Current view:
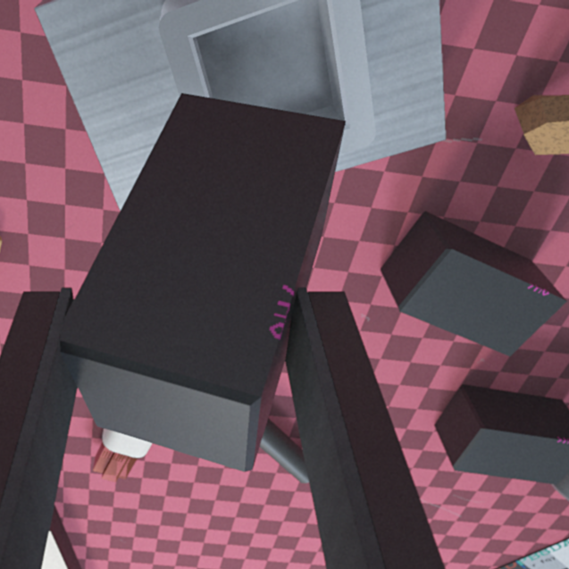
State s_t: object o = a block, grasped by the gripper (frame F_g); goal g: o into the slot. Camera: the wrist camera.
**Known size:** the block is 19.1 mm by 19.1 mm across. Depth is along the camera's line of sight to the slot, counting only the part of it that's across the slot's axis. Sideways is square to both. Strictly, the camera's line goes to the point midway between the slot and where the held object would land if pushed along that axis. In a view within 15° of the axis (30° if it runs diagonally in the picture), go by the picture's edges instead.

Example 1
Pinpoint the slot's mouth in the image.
(272, 84)
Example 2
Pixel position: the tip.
(259, 166)
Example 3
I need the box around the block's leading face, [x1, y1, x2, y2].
[189, 95, 339, 227]
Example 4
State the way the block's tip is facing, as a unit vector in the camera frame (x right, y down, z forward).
[0.33, -0.83, 0.46]
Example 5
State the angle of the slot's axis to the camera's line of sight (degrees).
16.8
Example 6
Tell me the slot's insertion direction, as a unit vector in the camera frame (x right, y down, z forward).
[0.01, -0.63, 0.78]
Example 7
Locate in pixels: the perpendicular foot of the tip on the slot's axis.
(300, 154)
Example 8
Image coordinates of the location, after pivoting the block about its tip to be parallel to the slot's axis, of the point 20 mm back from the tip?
(277, 244)
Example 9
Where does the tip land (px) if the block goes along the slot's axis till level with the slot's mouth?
(241, 94)
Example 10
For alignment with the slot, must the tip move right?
yes
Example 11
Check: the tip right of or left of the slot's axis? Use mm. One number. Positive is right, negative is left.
-5
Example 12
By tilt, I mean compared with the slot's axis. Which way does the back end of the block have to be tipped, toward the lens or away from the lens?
Toward the lens
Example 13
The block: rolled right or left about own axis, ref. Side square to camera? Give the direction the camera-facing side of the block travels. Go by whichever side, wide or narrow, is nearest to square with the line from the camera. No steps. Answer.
left
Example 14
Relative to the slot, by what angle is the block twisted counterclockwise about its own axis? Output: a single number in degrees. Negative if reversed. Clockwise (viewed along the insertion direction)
-17.9
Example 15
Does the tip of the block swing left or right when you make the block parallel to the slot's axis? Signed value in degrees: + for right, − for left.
-25.6
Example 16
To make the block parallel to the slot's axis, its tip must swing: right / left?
left
